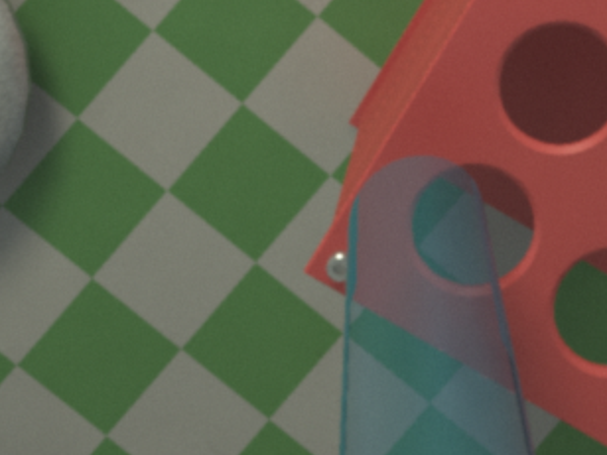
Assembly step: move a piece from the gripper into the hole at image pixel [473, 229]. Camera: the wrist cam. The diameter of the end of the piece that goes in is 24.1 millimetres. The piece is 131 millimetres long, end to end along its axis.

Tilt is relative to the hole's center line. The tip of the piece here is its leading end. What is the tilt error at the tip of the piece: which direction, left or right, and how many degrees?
Left, 7.4°
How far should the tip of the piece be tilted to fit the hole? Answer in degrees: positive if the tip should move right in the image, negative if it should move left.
+7.4°
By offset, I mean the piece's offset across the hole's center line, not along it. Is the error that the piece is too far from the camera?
No
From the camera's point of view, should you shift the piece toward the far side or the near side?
The far side
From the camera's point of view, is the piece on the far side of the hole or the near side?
The near side
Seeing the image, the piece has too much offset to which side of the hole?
The left
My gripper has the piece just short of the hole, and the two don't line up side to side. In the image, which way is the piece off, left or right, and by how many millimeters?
Left, 10.8 mm
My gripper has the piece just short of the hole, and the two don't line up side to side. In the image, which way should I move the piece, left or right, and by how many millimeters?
Right, 10.8 mm
